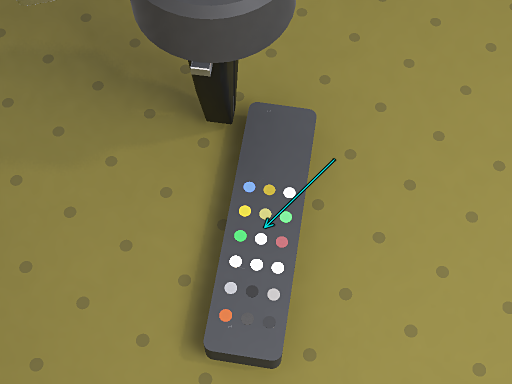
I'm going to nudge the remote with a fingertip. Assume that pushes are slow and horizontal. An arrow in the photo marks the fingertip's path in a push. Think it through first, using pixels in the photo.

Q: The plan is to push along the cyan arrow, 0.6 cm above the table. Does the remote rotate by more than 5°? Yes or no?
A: Center of mass: (264, 226)
Path: (334, 159) to (264, 227)
The line of the push goes through the center of mass.
The fingertip meets that side 56° from head-on, so it slides along it, and the force ends up right of the center of mass.
That turns it counterclockwise.
Answer: Yes
